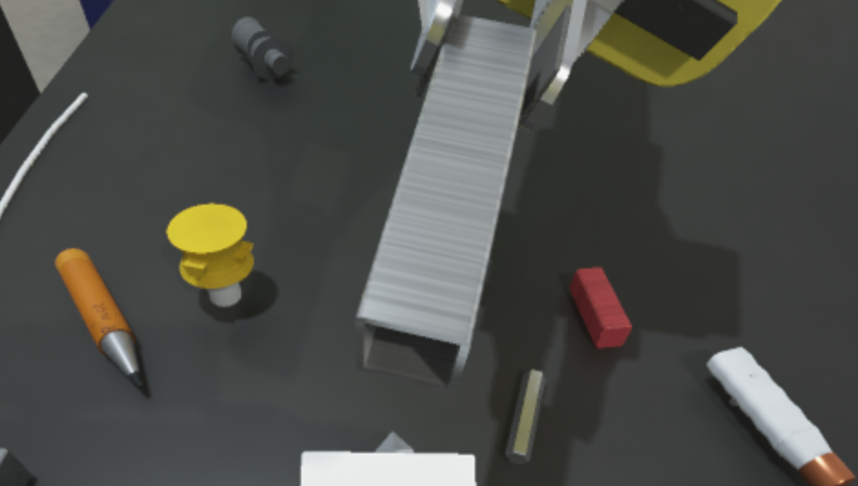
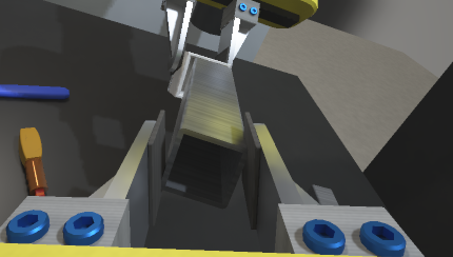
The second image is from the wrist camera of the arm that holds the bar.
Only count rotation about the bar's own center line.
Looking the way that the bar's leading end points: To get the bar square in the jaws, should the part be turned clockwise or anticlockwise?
anticlockwise
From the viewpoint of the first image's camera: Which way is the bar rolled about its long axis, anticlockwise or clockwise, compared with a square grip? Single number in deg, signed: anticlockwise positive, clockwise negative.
+18
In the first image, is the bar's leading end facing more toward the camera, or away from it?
toward
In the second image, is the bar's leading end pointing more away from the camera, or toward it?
away
